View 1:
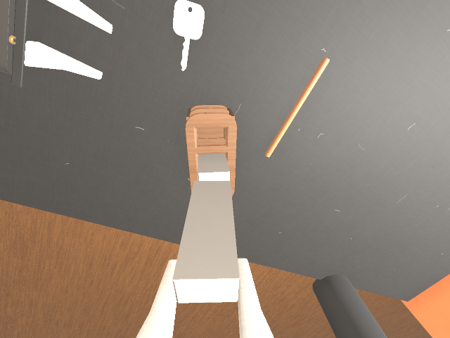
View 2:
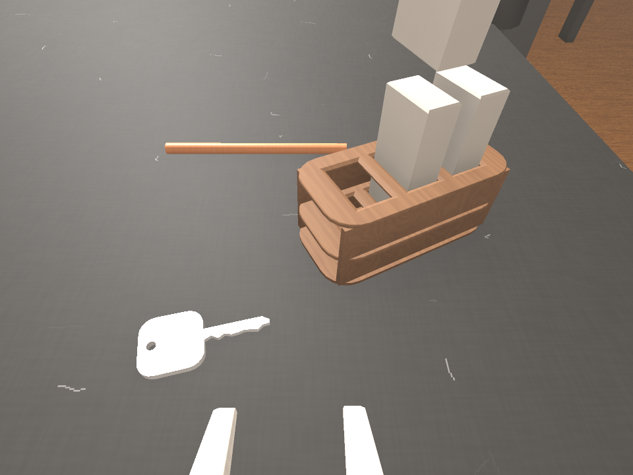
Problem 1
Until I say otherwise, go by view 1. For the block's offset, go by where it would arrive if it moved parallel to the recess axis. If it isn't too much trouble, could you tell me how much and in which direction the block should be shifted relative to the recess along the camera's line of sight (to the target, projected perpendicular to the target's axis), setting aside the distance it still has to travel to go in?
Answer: 23.7 mm toward the camera
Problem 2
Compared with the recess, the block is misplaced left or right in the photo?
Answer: Left
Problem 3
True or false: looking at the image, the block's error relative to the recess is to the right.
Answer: False
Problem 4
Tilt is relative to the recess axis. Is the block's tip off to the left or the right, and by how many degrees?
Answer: The right, 5°
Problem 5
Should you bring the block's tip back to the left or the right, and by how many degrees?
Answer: The left, 5°
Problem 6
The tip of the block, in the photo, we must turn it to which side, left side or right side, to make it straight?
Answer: left
